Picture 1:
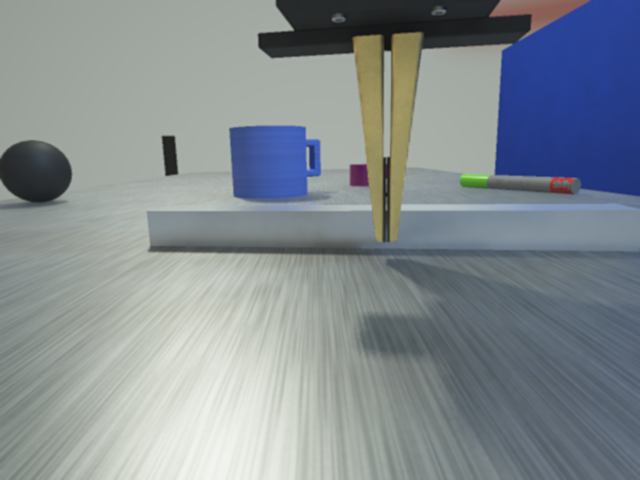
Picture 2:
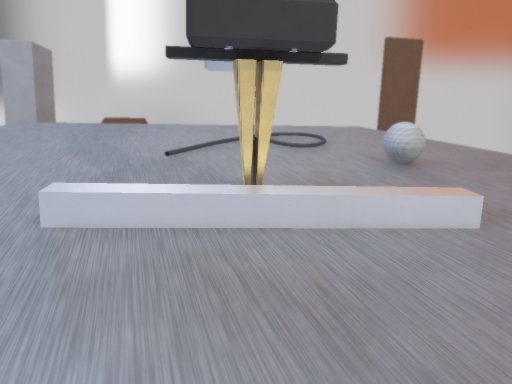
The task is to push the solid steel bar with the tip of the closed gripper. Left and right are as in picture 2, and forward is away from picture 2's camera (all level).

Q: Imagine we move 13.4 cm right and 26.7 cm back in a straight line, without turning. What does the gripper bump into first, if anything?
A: The solid steel bar
